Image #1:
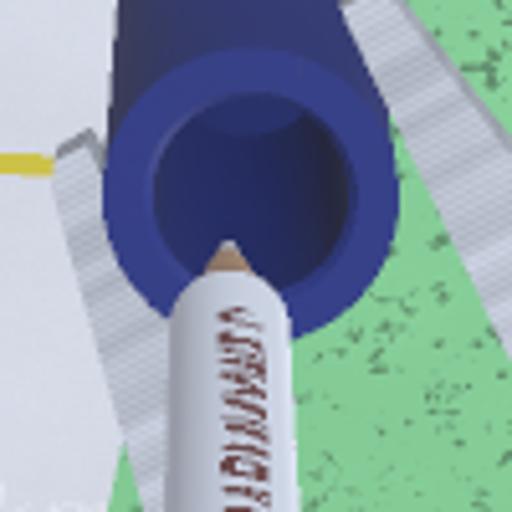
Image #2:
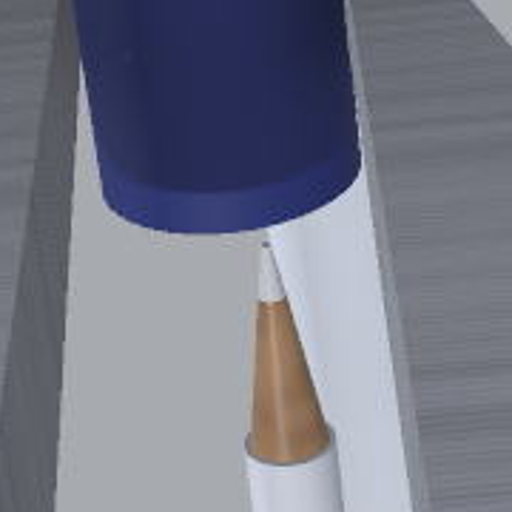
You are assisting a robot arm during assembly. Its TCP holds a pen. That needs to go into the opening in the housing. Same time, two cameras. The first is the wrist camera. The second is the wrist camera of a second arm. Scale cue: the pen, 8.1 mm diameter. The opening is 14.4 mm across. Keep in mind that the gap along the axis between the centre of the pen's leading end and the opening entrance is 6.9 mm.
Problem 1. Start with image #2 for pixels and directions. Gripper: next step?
It's lined up and straight, so slide it straight in.
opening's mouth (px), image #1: (250, 199)
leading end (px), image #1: (228, 245)
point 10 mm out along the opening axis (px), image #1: (252, 240)
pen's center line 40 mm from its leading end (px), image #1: (230, 430)
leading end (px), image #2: (265, 244)
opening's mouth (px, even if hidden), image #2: (231, 172)
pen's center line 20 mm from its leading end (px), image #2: (290, 444)
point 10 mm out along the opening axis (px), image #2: (245, 277)
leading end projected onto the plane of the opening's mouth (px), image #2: (256, 171)
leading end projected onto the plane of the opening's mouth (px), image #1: (227, 217)
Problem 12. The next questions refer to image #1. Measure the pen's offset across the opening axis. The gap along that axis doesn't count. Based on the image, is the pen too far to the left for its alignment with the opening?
Yes
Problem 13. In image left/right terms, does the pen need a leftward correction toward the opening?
No
